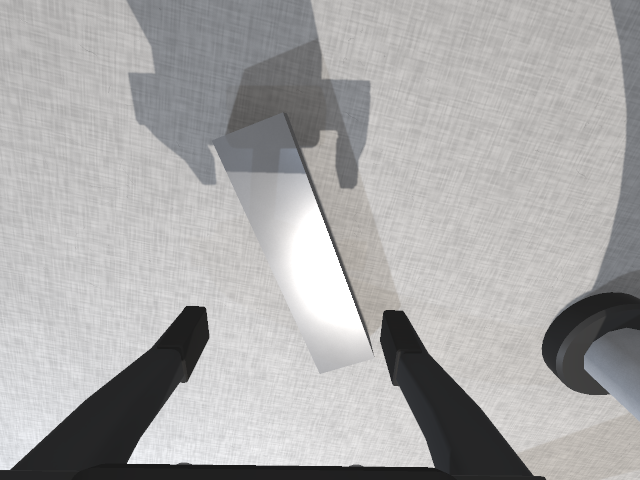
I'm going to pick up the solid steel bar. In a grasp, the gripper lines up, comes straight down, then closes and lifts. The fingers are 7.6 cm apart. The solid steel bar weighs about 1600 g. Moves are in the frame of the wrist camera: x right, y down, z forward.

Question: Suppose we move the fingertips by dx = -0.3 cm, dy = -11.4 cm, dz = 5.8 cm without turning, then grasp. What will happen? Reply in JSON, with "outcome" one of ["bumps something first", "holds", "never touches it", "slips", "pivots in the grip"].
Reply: {"outcome": "slips"}
